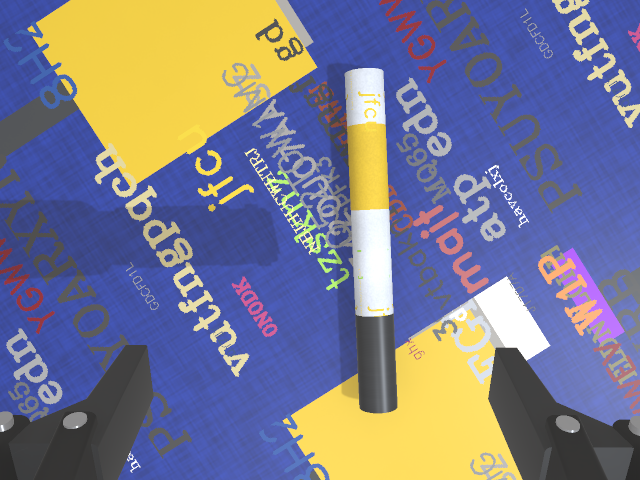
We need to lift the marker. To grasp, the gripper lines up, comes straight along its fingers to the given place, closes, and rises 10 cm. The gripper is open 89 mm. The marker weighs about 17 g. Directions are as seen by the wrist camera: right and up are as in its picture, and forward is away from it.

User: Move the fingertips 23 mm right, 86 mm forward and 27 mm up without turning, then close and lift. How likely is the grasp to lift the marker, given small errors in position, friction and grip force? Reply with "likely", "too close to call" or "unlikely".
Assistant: too close to call
